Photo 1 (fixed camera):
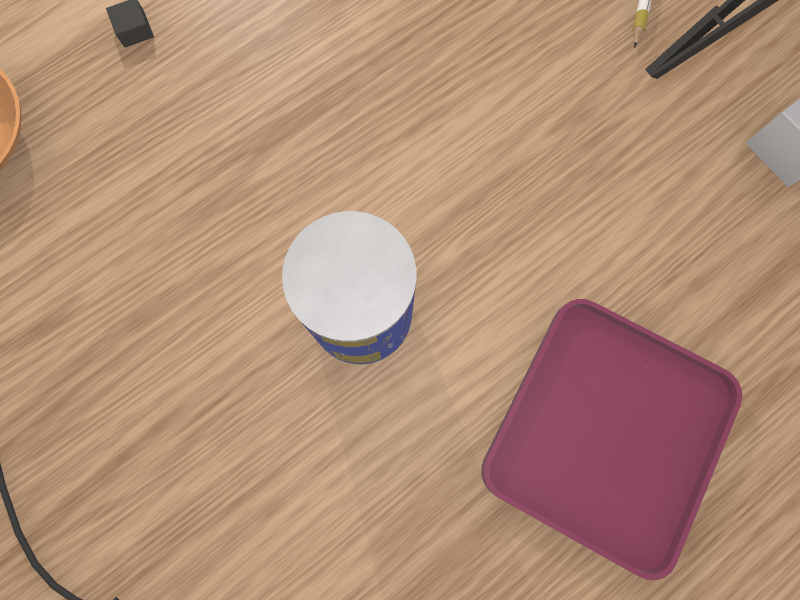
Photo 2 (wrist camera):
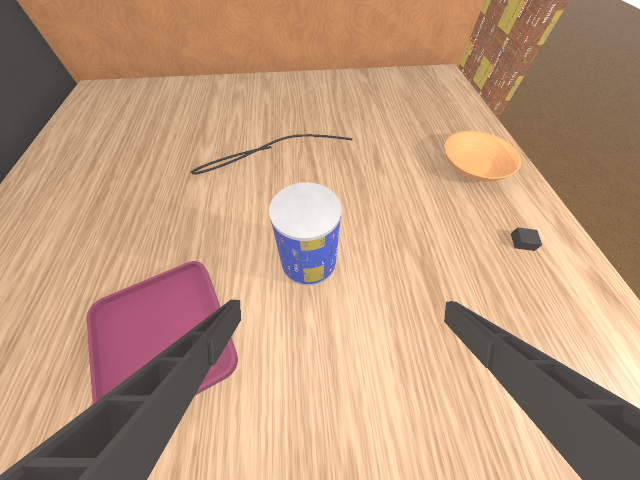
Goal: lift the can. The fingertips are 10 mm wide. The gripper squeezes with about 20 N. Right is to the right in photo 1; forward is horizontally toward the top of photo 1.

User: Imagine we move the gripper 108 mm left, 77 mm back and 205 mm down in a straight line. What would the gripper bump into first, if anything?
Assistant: The can
